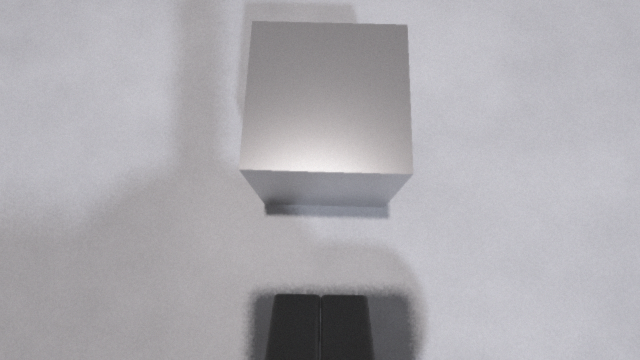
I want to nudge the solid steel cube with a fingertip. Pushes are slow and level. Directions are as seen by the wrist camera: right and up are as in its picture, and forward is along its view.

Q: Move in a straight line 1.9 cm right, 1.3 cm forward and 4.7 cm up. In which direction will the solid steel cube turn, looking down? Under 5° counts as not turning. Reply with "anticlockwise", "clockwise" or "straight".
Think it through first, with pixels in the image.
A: The push goes from [320, 303] to [377, 147].
In the image, it goes mostly up.
The center of mass is at [326, 126]. Projected to the push's height, it's at [326, 142].
The push's line passes right of the center of mass.
Pushing up, right of the center of mass, turns it counterclockwise.
Answer: anticlockwise
